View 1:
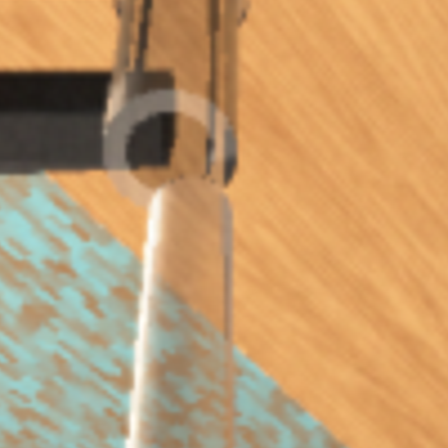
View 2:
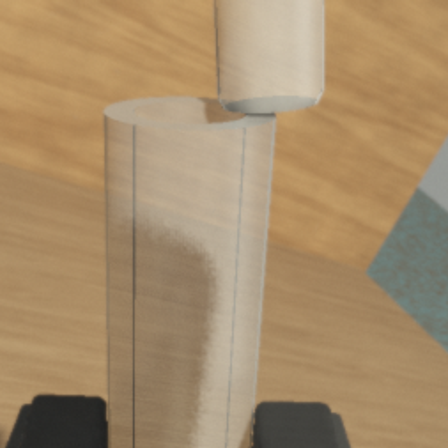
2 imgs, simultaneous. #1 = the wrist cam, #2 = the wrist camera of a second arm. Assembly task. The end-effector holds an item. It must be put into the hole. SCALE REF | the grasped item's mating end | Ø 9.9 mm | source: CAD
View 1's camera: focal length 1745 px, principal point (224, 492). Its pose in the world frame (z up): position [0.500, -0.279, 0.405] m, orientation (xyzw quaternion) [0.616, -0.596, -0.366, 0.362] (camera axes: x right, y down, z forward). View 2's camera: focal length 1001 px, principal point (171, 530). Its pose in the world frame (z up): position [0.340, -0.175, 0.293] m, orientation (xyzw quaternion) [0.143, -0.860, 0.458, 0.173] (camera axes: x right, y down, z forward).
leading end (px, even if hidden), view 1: (191, 212)
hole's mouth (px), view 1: (170, 153)
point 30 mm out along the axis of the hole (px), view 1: (160, 286)
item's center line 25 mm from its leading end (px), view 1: (187, 304)
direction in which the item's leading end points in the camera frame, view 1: [0.00, -0.53, 0.85]
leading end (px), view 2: (270, 104)
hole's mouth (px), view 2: (189, 112)
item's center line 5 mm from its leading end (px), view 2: (269, 45)
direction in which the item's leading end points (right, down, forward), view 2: [0.07, 0.85, 0.53]
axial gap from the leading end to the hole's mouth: 0.5 mm
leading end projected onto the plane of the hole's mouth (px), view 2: (270, 110)
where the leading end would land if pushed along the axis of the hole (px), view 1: (191, 209)
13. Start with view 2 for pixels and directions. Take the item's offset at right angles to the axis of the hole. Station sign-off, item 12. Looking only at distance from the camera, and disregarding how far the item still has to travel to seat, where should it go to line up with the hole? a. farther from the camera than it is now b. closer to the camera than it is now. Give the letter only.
b
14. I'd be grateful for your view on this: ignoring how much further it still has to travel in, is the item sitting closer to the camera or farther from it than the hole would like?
farther
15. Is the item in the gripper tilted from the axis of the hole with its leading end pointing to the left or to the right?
right
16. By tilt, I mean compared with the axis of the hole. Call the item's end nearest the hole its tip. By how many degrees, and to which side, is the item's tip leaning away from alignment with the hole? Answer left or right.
6 degrees, right
